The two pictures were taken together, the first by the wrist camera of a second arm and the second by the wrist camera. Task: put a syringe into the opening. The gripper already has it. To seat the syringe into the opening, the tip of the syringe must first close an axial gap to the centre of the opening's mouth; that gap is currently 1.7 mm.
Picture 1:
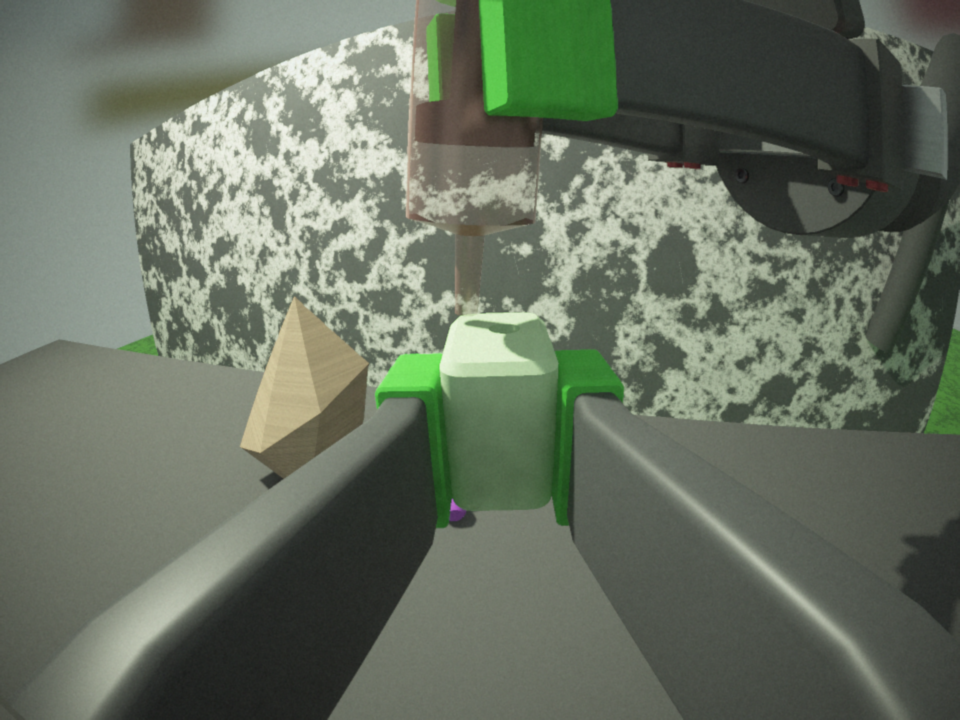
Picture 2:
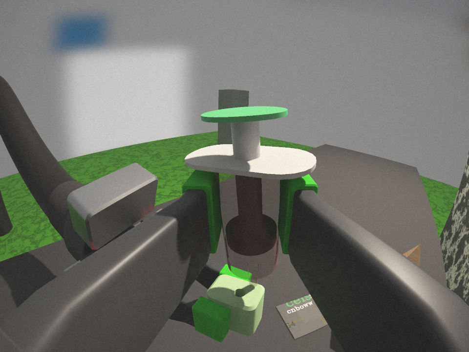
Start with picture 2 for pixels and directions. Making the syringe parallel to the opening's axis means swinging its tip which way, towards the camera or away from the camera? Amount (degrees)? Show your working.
If it were straight, the syringe would be seen about 42° from end-on
It's seen about 37° from end-on
Its tail end leans 42 - 37 = 5° towards the camera, so its tip points away from the camera
=> Towards, 5 degrees
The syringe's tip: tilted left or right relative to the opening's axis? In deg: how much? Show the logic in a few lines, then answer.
Tip at [253, 283]
50 mm back along its center line: [249, 199]
If it were straight, that would be at [256, 193]
The difference has a component of 6.9 px left
At about 2.68 px/mm, that's 6.9 / 2.68 = 2.6 mm
Its tail end leans asin(2.6 / 50) = 3° that way, so its tip points right
=> Right, 3 degrees
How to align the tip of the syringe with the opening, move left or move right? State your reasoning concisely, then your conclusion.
Tip at [253, 283], opening at [240, 292]
Gap along the axis ≈ 1.7 mm
Pushed straight in, it lands at [253, 285]
Its miss has a component of 13.2 px right
Scale that way ≈ 2.0 px/mm
Offset = 13.2 / 2.0 = 6.6 mm
=> Left
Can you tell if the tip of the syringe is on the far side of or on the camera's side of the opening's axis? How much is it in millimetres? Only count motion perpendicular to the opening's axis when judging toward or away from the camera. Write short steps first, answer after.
Picture 2: tip at [253, 283], opening at [240, 292]
Picture 1: tip at [466, 312], opening at [504, 328]
Let g be the gap along the axis, d the offset away from picture 2's camera, and s the offset to the right in picture 2
s ≈ 6.6 mm
In picture 2 it looks 4.5 mm out along the axis: 0.63 g + 0.77 d - 0.04 s = 4.5
In picture 1 it looks 3.1 mm out along the axis: 0.94 g - 0.13 d + 0.31 s = 3.1
Solving: g = 1.8 mm, d = 4.7 mm
=> Far side, 4.7 mm
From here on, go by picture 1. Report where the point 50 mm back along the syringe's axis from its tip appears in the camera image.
[480, 40]
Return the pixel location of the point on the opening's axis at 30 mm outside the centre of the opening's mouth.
[498, 155]
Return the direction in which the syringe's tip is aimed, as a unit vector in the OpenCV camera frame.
[-0.05, 0.91, 0.42]
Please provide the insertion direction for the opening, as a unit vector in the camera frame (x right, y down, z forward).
[0.04, 0.92, 0.40]
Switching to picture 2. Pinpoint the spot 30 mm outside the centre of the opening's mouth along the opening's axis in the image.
[239, 246]
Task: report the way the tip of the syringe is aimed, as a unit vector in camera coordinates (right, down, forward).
[0.08, 0.91, 0.40]
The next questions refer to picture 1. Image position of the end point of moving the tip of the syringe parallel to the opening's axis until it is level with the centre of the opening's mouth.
[467, 321]
